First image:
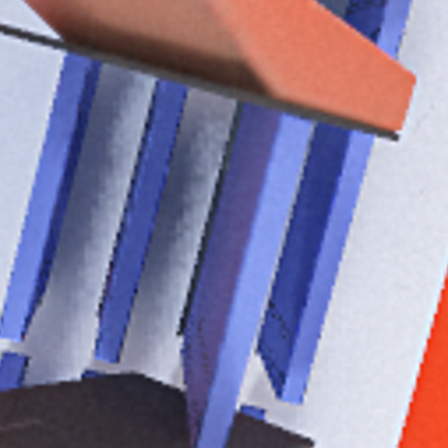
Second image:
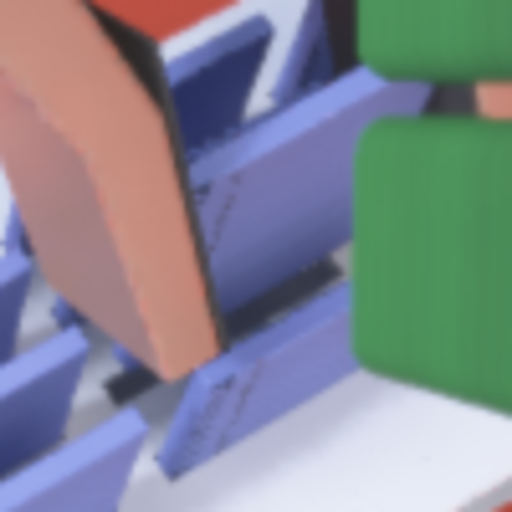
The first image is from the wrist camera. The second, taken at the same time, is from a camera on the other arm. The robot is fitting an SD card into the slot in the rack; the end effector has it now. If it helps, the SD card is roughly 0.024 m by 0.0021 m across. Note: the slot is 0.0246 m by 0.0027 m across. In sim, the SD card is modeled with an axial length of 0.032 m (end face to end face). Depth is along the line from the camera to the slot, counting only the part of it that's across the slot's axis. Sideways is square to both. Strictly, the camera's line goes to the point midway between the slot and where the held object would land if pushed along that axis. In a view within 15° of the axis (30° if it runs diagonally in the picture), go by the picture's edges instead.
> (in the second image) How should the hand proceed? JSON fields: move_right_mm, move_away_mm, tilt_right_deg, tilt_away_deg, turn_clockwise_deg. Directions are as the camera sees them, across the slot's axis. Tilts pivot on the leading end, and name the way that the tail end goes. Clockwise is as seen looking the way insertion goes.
{"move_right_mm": 0.2, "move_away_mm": 0.1, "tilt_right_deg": 0, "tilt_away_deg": 0, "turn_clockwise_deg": 0}
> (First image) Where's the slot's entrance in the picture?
(221, 218)
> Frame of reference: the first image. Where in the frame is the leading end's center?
(224, 228)
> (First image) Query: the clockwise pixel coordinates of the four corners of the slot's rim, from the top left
(239, 91), (267, 98), (203, 342), (176, 336)
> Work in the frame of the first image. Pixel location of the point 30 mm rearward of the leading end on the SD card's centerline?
(249, 283)
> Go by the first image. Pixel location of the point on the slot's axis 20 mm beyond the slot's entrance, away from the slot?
(236, 245)
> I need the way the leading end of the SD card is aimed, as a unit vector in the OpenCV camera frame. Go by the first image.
[-0.18, -0.16, 0.97]
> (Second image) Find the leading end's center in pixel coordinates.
(235, 295)
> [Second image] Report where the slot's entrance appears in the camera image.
(224, 327)
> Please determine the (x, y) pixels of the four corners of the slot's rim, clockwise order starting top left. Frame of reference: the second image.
(99, 382), (326, 250), (345, 274), (117, 408)
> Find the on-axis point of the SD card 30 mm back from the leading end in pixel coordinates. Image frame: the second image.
(308, 122)
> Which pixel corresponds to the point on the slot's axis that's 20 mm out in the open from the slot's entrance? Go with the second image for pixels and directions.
(269, 224)
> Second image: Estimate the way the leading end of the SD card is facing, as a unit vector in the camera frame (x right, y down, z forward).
[-0.03, 0.48, 0.88]
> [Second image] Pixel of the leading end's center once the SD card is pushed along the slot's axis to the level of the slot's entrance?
(221, 328)
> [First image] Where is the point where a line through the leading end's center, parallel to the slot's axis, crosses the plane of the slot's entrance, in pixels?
(219, 220)
